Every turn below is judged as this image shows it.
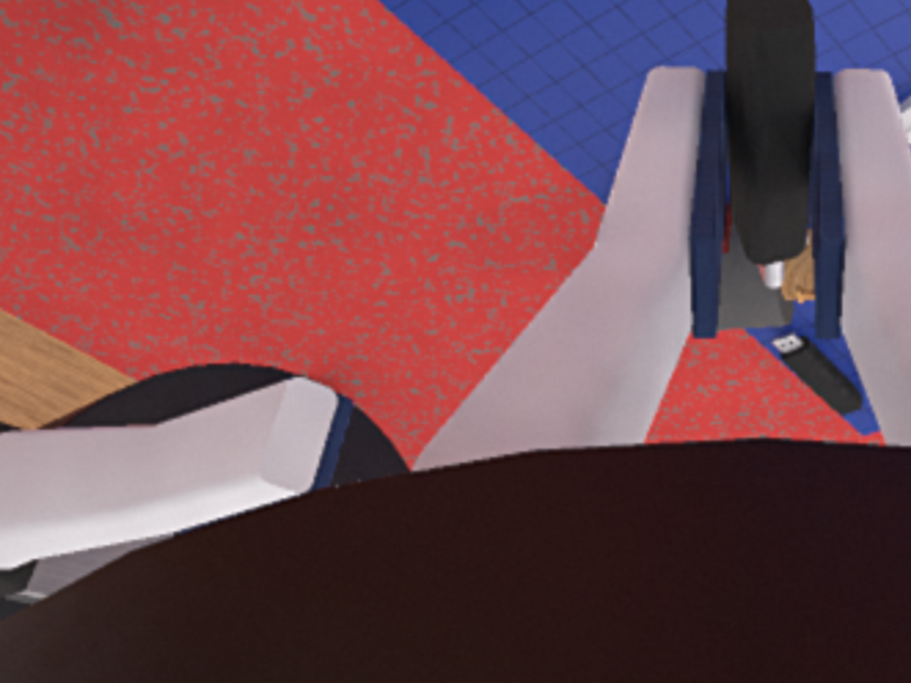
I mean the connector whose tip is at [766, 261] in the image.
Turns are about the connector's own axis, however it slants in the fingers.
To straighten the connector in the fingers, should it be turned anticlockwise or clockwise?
clockwise
